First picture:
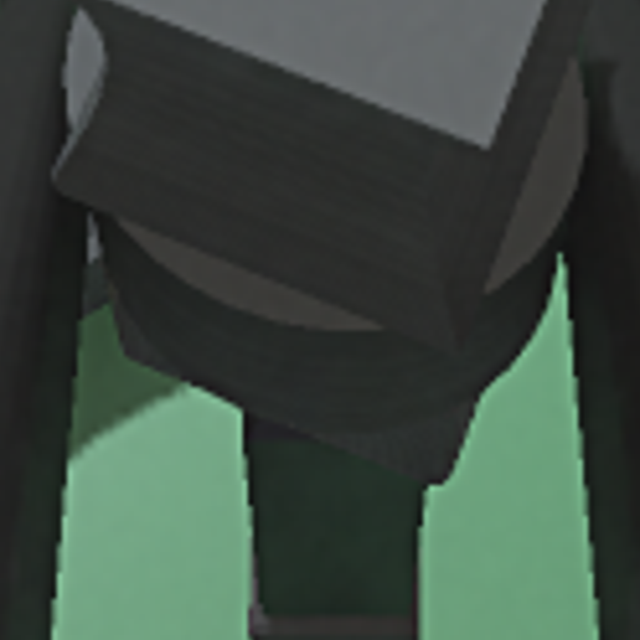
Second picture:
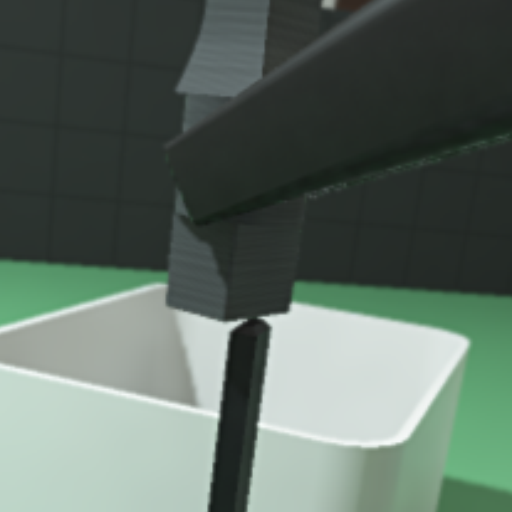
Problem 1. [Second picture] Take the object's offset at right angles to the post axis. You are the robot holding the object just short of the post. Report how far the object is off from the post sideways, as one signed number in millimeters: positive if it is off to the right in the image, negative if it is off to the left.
-4.0 mm

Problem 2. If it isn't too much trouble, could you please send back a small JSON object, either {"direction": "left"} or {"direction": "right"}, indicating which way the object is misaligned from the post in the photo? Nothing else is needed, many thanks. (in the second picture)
{"direction": "left"}
